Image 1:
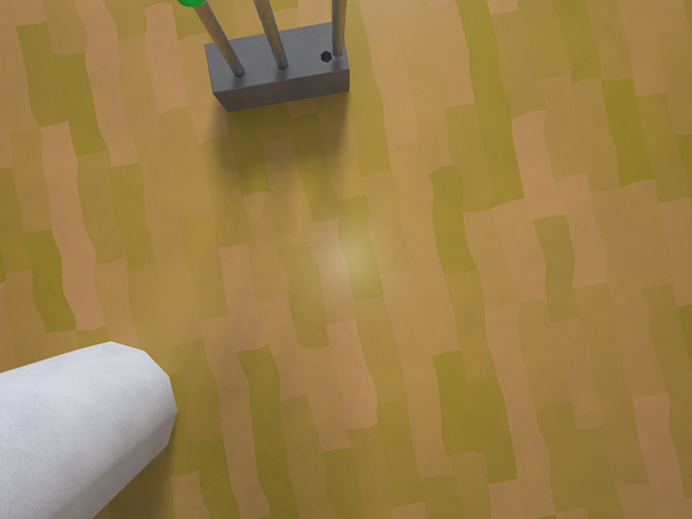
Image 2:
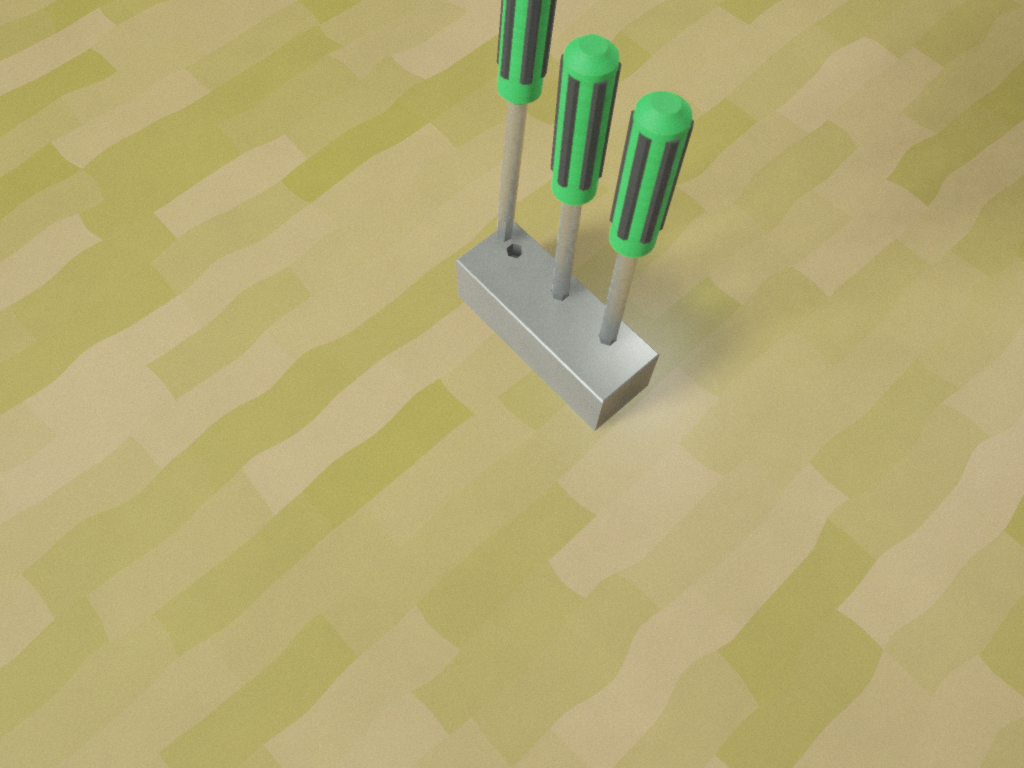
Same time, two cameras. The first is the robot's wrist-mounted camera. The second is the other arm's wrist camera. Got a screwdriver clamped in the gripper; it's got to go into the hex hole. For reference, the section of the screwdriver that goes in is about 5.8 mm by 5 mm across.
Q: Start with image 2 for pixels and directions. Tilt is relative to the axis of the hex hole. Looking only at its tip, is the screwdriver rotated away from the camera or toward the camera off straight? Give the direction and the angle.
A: Toward the camera, 5.5°

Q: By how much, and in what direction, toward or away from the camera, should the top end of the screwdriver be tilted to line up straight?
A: 5.5° toward the camera

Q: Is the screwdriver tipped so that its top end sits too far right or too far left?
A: right

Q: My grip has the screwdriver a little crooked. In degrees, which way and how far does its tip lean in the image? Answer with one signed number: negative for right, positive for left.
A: 3.2°

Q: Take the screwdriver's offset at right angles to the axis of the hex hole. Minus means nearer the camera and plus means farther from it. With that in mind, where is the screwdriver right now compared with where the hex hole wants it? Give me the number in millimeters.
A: +4 mm

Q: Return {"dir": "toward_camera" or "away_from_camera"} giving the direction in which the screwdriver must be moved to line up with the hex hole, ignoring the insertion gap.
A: {"dir": "toward_camera"}

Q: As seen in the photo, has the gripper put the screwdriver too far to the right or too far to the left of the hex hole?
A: It has put it too far to the left.

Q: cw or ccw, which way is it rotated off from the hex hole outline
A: cw

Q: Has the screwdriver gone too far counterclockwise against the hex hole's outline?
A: No

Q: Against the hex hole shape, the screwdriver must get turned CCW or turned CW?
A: CCW
